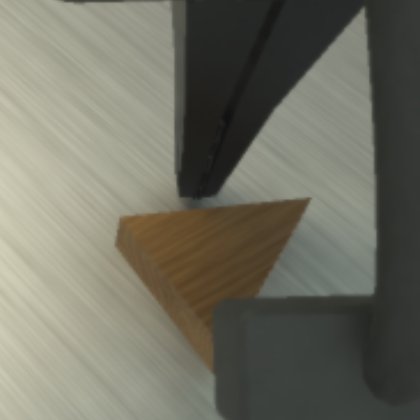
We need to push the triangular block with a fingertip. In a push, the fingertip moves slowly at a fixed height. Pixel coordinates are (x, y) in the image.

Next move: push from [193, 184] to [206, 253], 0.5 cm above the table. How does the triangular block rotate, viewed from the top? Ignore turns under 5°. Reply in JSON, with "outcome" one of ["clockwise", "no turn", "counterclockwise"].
{"outcome": "no turn"}
